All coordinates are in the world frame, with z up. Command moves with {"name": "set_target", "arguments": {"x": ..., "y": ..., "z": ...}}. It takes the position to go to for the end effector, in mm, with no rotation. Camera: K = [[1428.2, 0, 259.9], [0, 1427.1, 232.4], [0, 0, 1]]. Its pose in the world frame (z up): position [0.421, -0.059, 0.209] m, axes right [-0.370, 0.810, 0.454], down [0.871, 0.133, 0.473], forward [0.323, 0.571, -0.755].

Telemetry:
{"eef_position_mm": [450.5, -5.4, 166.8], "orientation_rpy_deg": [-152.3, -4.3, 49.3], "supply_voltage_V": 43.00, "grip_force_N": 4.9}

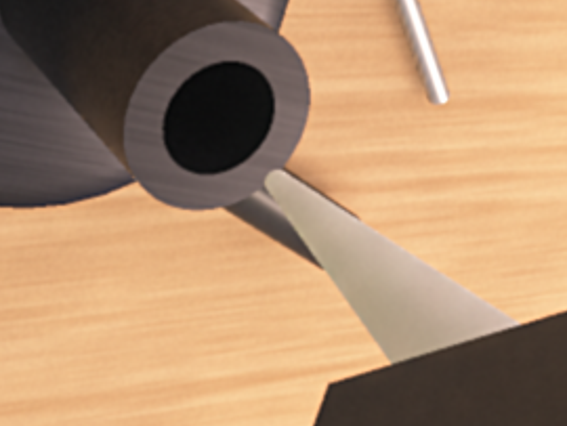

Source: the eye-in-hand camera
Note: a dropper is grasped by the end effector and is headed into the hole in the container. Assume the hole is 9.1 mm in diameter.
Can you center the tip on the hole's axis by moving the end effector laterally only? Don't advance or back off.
{"name": "set_target", "arguments": {"x": 450.2, "y": -5.1, "z": 166.8}}
